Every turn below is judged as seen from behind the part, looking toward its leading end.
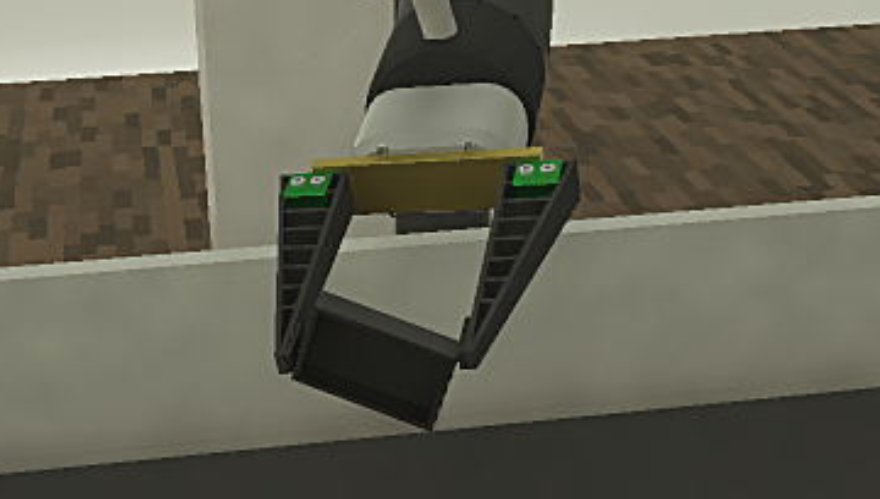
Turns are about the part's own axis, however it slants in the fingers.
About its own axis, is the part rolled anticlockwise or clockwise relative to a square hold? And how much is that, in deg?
anticlockwise, 24°
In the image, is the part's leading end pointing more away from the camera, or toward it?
toward
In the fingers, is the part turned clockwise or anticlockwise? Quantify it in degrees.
anticlockwise, 24°
